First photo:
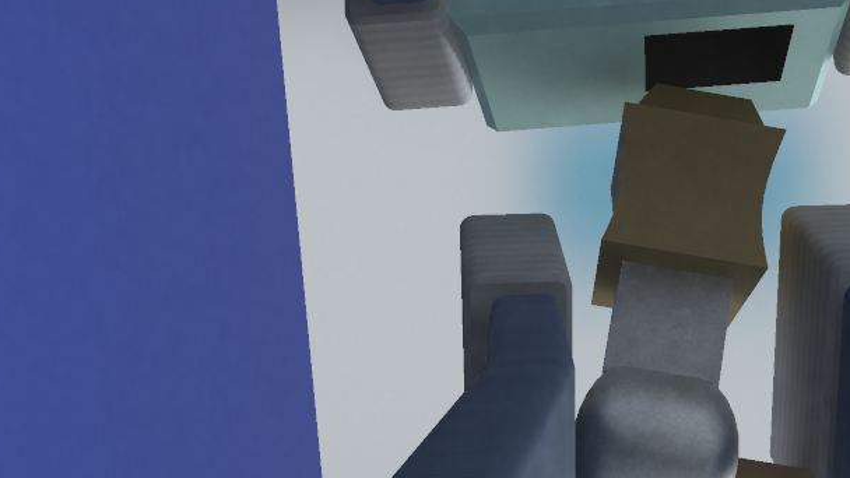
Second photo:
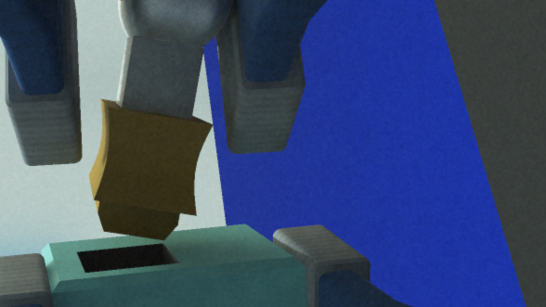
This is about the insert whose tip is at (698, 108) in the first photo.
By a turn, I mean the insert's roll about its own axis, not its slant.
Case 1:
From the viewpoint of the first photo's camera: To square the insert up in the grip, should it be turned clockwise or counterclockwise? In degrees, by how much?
clockwise, 3.5°
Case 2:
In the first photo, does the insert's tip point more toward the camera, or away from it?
away
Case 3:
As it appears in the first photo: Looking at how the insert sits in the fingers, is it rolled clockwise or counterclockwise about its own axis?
counterclockwise
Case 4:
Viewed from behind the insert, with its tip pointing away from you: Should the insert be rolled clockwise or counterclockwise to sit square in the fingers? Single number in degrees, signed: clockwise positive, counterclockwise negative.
3.5
